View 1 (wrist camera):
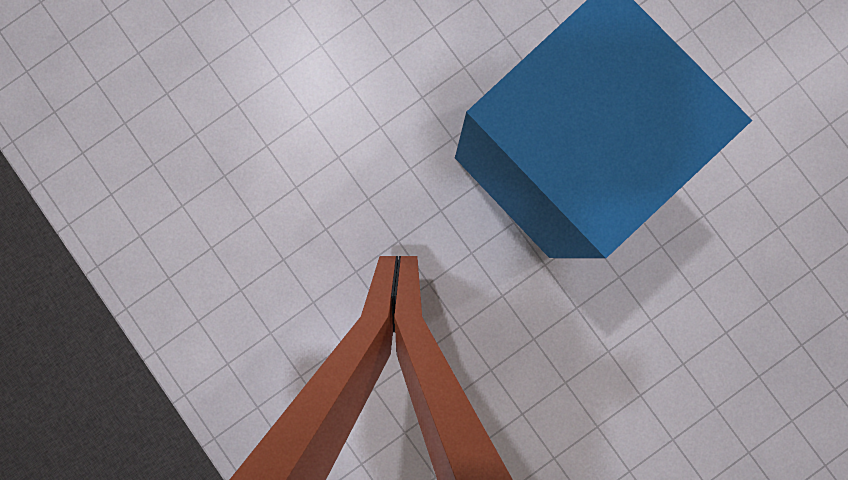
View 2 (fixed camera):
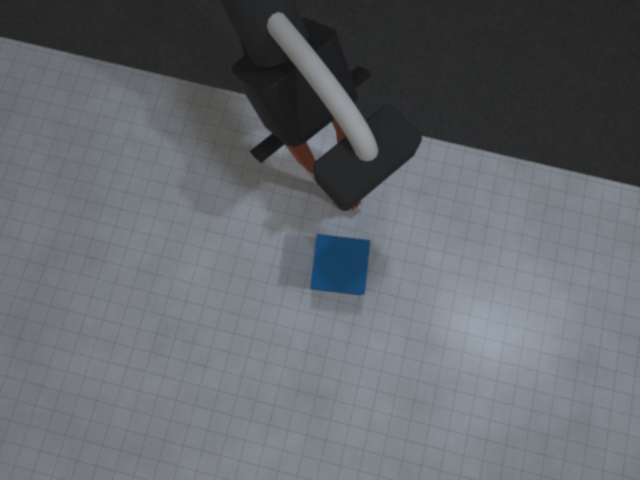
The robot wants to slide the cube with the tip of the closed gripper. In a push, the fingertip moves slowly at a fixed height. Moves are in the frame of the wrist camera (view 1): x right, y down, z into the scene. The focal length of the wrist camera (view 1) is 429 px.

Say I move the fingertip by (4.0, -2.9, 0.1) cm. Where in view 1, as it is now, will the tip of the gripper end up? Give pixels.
(518, 185)

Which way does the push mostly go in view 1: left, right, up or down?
right

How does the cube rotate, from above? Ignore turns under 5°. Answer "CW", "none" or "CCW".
none
